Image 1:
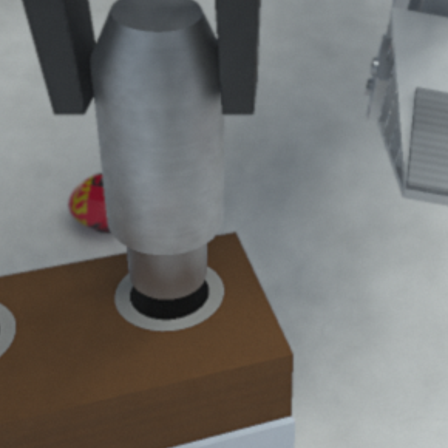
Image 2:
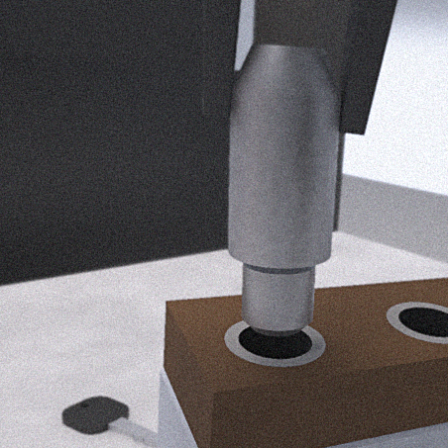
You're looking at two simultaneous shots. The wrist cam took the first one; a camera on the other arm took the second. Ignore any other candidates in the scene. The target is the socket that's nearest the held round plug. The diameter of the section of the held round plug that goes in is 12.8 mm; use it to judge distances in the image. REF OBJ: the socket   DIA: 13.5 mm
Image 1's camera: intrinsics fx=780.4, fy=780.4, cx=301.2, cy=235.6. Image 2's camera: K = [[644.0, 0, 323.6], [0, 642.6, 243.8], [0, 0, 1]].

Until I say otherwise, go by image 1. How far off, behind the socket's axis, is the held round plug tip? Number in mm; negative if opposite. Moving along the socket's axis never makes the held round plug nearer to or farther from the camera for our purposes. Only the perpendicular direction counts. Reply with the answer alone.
0.1

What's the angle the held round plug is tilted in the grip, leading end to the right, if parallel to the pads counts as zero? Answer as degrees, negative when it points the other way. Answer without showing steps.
-5

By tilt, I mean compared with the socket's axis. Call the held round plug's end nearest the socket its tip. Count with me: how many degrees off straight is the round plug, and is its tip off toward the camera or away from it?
4 degrees, away from the camera.

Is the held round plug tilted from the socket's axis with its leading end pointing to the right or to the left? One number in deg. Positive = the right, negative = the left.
-2
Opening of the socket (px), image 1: (169, 293)
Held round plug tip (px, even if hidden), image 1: (168, 279)
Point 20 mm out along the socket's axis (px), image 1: (160, 196)
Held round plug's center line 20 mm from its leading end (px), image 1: (164, 186)
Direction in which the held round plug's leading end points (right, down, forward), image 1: [-0.08, 0.75, 0.66]
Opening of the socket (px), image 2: (275, 340)
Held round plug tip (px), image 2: (277, 326)
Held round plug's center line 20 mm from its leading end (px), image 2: (281, 218)
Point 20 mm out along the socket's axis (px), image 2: (286, 237)
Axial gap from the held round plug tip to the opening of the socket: 3.0 mm
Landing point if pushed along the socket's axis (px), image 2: (275, 340)
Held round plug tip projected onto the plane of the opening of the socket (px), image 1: (169, 292)
